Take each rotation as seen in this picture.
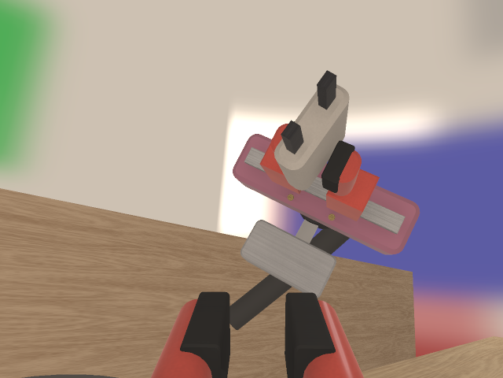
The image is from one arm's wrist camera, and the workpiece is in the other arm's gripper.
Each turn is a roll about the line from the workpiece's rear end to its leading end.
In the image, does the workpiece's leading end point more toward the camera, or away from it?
Toward
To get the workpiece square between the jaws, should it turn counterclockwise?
Yes
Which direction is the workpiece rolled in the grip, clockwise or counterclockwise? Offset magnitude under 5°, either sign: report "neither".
Clockwise
